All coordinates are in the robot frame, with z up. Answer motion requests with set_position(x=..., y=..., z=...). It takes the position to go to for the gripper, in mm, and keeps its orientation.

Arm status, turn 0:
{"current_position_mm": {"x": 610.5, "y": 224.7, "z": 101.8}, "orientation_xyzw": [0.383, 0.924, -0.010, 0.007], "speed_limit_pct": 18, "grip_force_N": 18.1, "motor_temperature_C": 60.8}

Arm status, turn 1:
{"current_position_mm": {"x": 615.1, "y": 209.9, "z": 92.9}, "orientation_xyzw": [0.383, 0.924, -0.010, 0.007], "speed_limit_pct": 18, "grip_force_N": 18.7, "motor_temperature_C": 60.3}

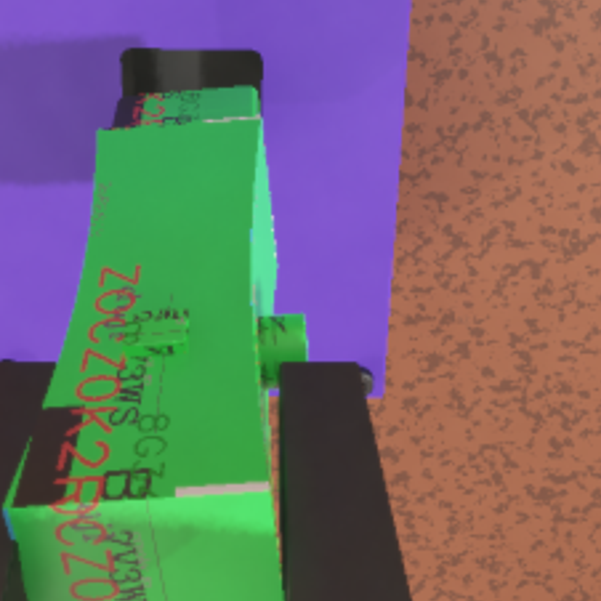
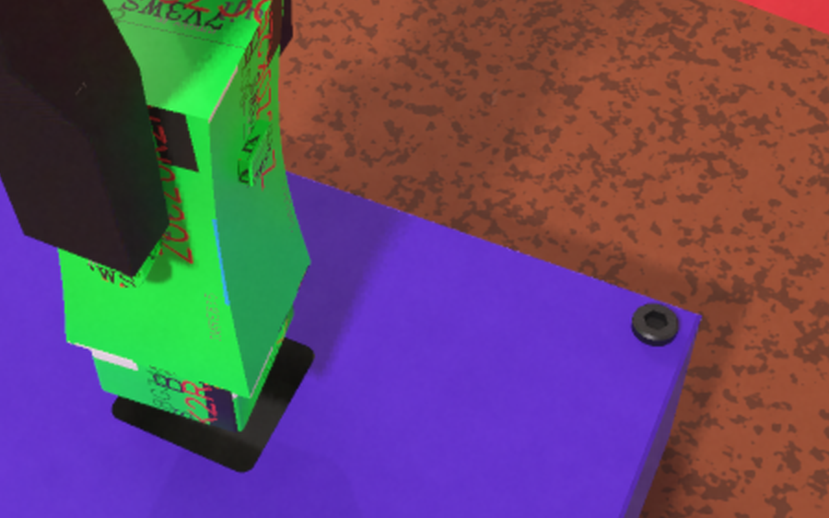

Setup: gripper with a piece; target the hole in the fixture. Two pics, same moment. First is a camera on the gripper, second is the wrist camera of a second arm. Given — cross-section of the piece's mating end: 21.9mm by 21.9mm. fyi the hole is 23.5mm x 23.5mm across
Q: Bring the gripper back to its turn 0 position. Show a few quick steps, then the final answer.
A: Now at {"x": 615.1, "y": 209.9, "z": 92.9}
Move by {"x": -4.6, "y": 14.8, "z": 8.9}
x: 615.1 - 4.6 = 610.5
y: 209.9 + 14.8 = 224.7
z: 92.9 + 8.9 = 101.8
So: set_position(x=610.5, y=224.7, z=101.8)
